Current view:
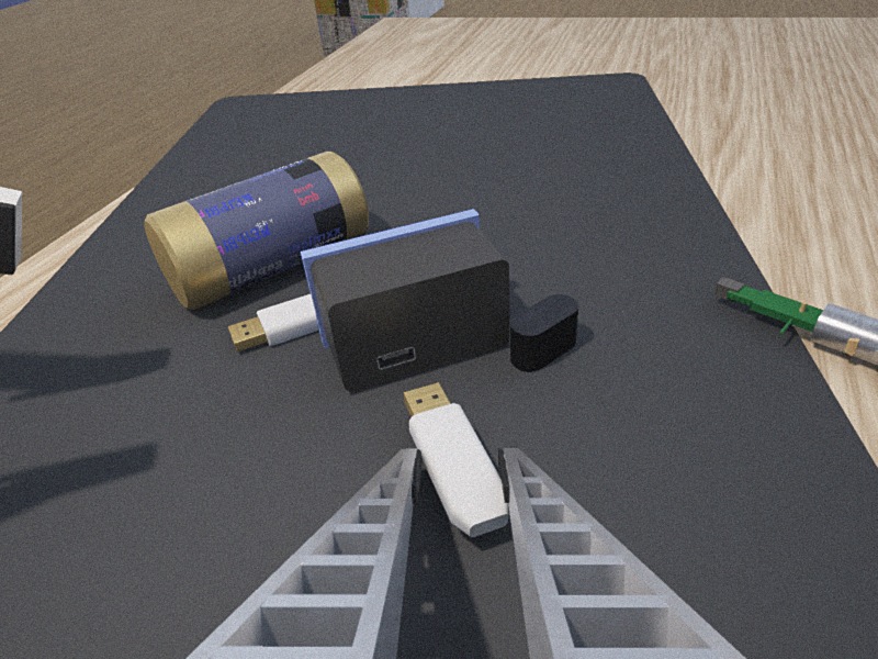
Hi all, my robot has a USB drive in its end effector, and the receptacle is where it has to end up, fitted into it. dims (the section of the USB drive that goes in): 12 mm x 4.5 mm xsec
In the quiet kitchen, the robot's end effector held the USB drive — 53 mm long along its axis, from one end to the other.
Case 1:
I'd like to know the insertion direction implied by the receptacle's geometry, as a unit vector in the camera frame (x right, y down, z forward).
[-0.34, -0.56, 0.76]
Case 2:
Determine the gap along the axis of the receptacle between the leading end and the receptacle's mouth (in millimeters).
20.0
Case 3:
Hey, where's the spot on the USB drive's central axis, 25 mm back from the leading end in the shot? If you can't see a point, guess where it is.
[450, 448]
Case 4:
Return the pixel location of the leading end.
[421, 392]
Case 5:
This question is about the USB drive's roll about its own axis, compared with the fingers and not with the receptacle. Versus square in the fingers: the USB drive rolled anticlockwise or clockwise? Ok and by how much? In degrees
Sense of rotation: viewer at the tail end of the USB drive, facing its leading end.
0°
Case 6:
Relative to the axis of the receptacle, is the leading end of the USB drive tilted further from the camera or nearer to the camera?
Nearer
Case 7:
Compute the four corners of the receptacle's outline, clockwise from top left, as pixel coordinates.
[377, 357], [413, 347], [414, 358], [379, 369]
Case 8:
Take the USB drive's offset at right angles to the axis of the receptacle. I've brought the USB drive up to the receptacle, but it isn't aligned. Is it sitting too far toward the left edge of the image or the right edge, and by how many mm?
The right edge, 2.4 mm
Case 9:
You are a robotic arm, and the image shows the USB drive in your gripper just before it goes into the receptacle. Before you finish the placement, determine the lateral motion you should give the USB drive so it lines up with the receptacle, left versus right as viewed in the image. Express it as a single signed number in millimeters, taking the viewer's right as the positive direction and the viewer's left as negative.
-2.4 mm
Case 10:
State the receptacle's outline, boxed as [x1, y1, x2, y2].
[377, 347, 414, 369]
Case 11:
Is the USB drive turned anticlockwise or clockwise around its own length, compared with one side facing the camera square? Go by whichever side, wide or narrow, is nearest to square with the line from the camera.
Clockwise
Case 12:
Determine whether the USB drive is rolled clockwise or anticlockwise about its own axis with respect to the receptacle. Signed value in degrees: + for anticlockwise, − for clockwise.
-2
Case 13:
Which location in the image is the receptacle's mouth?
[396, 358]
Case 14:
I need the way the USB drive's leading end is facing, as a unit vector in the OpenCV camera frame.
[-0.35, -0.59, 0.73]
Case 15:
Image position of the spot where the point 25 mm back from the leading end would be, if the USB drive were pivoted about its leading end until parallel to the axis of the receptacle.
[449, 446]
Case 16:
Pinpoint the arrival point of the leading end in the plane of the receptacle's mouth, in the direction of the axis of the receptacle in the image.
[402, 354]
